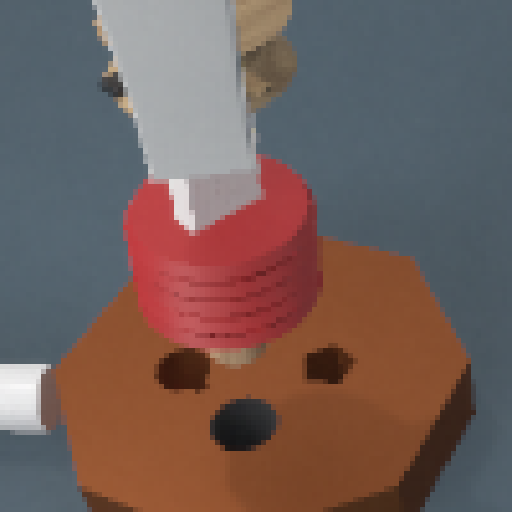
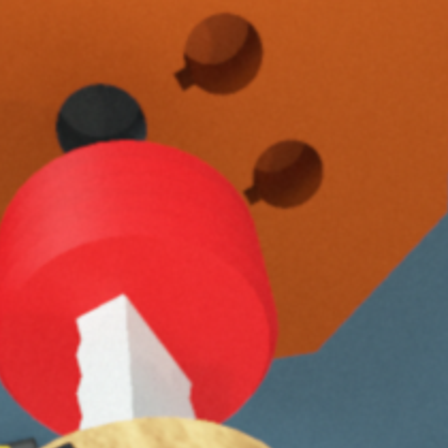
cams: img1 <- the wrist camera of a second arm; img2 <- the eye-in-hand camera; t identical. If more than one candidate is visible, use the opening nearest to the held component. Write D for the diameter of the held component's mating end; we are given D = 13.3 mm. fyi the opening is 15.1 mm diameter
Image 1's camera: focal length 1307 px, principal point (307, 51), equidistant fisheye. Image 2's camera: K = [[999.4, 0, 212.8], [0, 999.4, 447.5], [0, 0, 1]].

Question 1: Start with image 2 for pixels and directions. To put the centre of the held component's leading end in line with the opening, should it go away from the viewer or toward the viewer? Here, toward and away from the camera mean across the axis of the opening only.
toward

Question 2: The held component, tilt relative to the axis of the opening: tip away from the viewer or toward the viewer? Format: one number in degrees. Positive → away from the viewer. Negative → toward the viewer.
-5

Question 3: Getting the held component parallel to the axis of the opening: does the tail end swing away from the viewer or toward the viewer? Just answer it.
toward

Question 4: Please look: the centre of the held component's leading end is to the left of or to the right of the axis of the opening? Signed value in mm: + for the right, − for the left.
+2.5

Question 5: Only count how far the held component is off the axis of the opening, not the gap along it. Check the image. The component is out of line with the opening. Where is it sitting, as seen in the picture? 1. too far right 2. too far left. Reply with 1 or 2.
1
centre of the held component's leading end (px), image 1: (237, 342)
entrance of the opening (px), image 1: (243, 424)
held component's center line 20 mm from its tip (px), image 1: (227, 271)
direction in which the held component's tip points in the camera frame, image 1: [0.06, 0.83, 0.55]
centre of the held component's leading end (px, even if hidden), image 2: (124, 203)
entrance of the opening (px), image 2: (101, 129)
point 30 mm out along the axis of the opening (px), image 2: (108, 206)
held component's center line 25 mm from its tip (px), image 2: (132, 298)
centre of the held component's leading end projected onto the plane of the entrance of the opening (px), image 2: (118, 148)
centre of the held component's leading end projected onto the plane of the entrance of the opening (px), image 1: (256, 412)

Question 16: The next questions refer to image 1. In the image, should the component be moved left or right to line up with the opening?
Left

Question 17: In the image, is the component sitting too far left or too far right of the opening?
Right
